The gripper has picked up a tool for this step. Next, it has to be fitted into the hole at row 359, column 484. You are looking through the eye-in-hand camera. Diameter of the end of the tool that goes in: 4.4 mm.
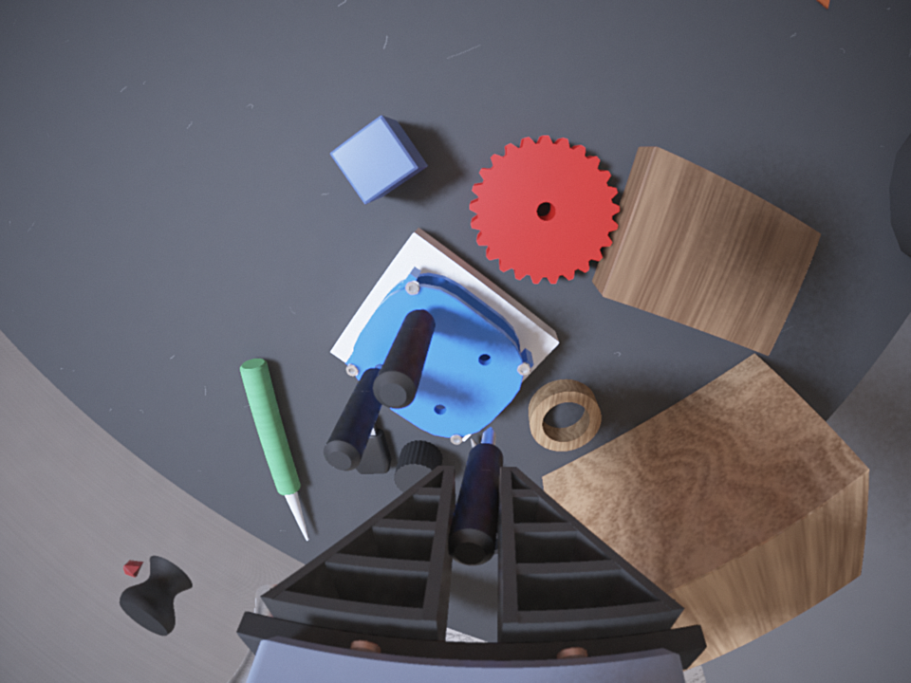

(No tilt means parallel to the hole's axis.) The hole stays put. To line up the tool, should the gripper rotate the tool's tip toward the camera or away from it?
Rotate the tip 12° toward the camera.
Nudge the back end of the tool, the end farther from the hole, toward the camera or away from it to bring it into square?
Away from it
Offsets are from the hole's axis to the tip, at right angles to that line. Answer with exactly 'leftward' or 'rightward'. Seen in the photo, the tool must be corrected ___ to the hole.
leftward
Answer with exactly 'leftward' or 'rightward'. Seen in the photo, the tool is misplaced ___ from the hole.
rightward
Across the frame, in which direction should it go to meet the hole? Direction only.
left
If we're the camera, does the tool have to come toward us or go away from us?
toward us
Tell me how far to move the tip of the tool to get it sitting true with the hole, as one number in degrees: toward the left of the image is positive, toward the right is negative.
4°
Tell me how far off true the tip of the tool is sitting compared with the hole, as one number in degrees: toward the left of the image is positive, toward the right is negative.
-4°
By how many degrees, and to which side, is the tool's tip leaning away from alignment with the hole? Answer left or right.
4 degrees, right
